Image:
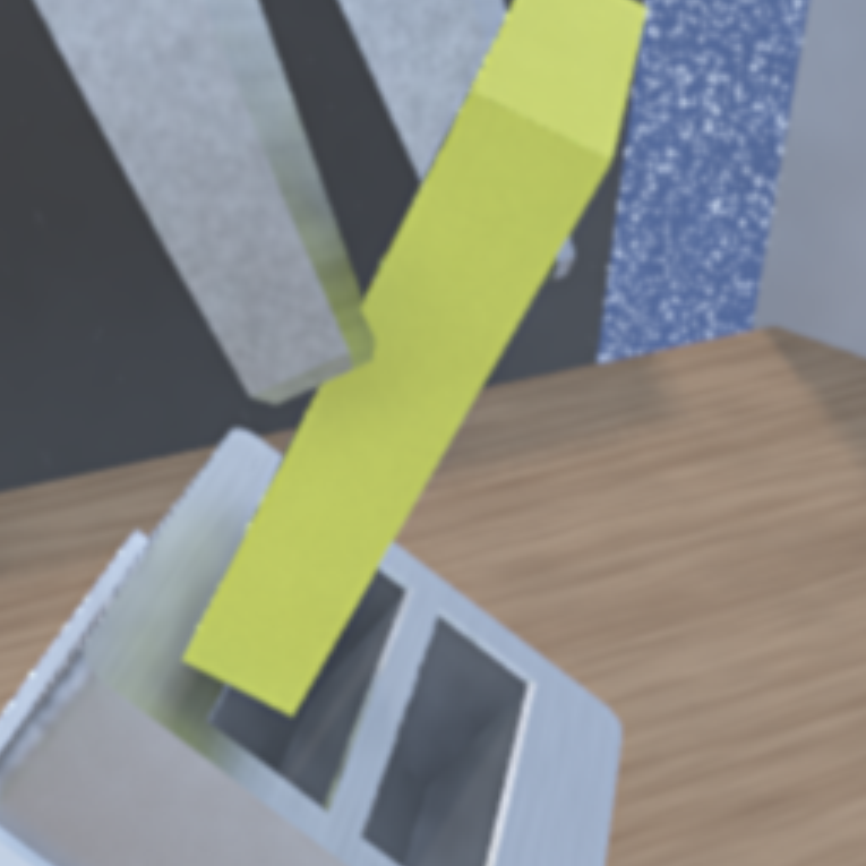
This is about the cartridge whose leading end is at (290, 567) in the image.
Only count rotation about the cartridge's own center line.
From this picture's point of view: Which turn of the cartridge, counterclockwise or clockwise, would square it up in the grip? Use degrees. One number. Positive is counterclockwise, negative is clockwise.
-17
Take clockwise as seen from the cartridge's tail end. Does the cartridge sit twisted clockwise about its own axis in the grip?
no
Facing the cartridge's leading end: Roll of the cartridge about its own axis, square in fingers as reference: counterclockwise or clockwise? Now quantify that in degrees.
17° clockwise
